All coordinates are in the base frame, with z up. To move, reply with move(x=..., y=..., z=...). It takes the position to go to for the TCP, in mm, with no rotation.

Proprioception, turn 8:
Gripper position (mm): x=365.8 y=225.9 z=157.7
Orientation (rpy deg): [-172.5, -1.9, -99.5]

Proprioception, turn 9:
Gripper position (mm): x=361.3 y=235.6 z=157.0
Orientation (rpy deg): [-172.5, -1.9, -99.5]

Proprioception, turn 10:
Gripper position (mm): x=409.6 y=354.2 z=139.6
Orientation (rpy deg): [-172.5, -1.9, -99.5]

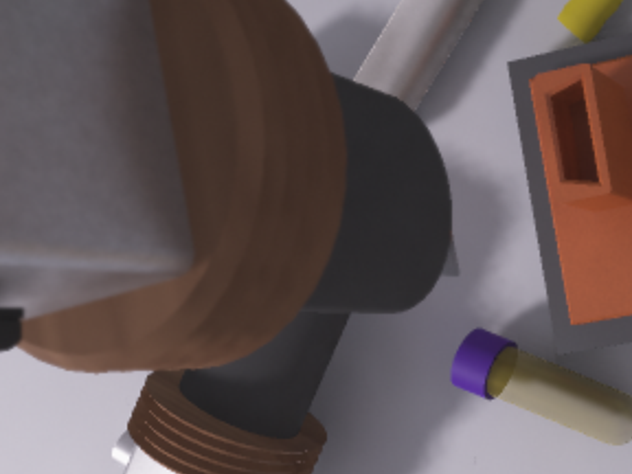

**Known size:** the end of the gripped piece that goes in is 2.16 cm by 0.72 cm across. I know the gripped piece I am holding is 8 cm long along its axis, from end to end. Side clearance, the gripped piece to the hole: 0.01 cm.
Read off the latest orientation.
[-172.5, -1.9, -99.5]
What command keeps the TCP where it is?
move(x=409.6, y=354.2, z=139.6)
